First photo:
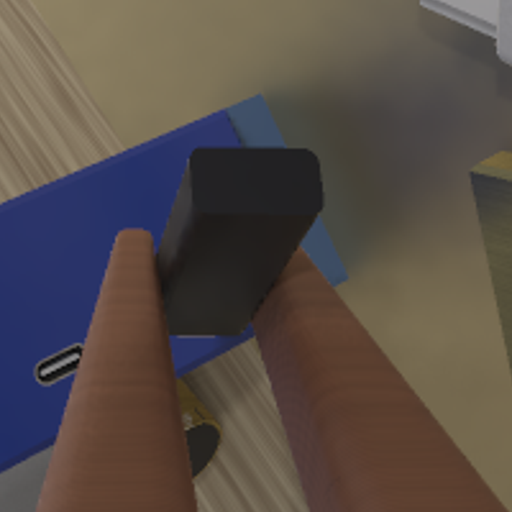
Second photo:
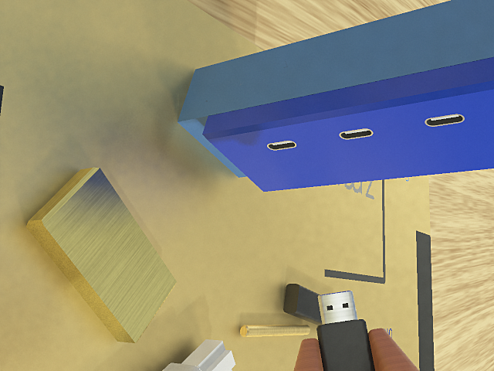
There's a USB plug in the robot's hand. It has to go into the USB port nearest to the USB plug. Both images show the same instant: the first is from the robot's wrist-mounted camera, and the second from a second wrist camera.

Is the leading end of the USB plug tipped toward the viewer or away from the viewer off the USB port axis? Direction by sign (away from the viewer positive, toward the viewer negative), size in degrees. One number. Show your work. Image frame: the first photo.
Leading end at (186, 326)
30 mm back along its center line: (224, 245)
If it were straight, that would be at (324, 302)
The difference has a component of 75.4 px toward the viewer
At about 8.77 px/mm, that's 75.4 / 8.77 = 8.6 mm
Its rear end leans asin(8.6 / 30) = 17° that way, so its leading end points away from the viewer
Answer: 17

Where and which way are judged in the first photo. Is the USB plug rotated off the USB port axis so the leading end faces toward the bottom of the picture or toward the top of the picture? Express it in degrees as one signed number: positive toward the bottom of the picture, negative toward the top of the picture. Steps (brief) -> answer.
Leading end at (186, 326)
30 mm back along its center line: (224, 245)
If it were straight, that would be at (324, 302)
The difference has a component of 71.0 px toward the top of the picture
At about 10.66 px/mm, that's 71.0 / 10.66 = 6.7 mm
Its rear end leans asin(6.7 / 30) = 13° that way, so its leading end points toward the bottom of the picture
Answer: 13

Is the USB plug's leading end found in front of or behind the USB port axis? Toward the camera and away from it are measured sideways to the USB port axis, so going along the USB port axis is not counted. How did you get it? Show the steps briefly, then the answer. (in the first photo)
The first photo: leading end at (186, 326), USB port at (62, 364)
The second photo: leading end at (335, 293), USB port at (355, 134)
Let g be the gap along the axis, d the offset away from the first photo's camera, and s the offset downward in the first photo
s ≈ -2.5 mm
In the first photo it looks 15.4 mm out along the axis: 0.37 g + 0.93 d + 0.02 s = 15.4
In the second photo it looks 37.7 mm out along the axis: 0.83 g + 0.13 d - 0.54 s = 37.7
Solving: g = 43.9 mm, d = -0.9 mm
Answer: in front

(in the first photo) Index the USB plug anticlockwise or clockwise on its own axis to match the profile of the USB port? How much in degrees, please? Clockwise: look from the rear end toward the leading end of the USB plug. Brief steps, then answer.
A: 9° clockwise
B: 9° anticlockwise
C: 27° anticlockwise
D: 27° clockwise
Across its leading end, its midline runs from (152, 325) to (220, 326)
Matched to the USB port, that would run from (156, 341) to (215, 310)
So it's rolled about 27° clockwise
Answer: C

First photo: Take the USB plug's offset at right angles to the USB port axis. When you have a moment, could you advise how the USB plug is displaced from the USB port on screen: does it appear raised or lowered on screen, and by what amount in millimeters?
Raised, 2.5 mm

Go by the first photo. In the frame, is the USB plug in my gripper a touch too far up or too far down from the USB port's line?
up
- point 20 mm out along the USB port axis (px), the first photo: (115, 357)
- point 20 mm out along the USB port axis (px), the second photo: (345, 199)
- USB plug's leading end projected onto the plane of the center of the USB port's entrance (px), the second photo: (359, 139)
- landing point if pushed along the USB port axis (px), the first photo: (55, 347)

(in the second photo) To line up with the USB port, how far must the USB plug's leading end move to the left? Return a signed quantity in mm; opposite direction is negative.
1.2

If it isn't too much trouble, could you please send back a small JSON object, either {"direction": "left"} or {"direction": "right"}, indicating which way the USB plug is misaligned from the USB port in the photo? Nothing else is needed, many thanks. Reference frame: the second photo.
{"direction": "right"}
